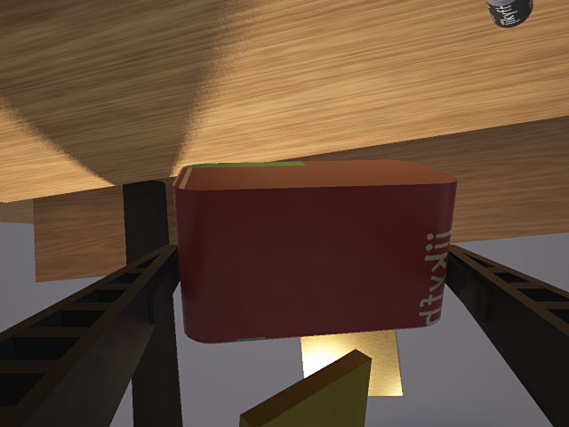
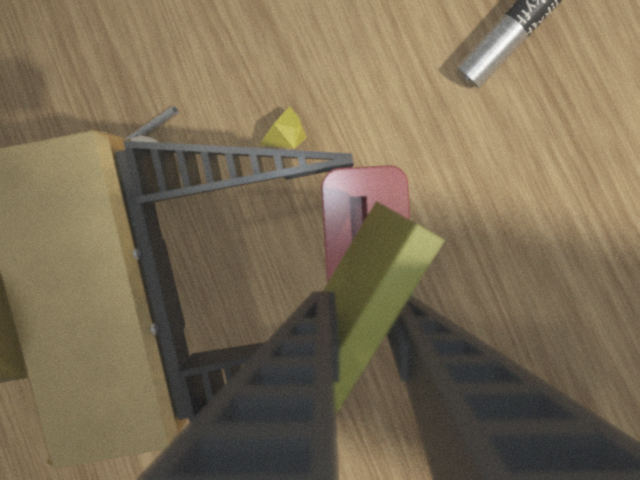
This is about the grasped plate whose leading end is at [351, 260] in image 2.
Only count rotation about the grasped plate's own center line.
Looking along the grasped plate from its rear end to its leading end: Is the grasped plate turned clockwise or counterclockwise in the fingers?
clockwise

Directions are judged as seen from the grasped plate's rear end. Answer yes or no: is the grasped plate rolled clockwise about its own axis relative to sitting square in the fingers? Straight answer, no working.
yes

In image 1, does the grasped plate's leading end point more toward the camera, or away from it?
toward

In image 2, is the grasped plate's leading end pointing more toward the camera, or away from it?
away
